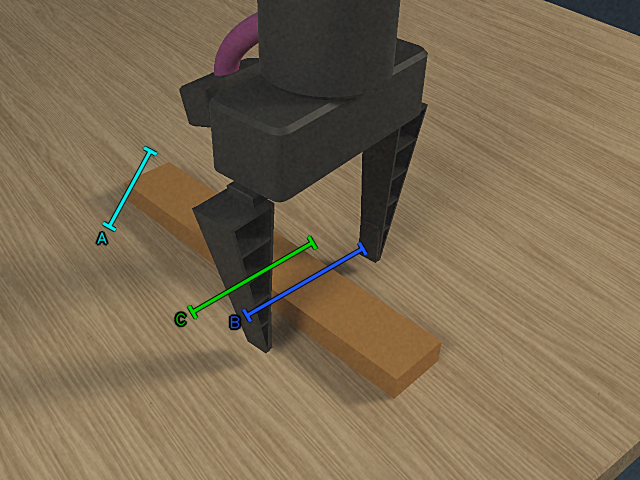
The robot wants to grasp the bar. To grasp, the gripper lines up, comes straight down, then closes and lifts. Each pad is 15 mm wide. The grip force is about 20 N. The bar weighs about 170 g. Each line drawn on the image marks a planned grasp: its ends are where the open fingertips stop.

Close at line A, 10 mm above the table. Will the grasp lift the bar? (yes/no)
no
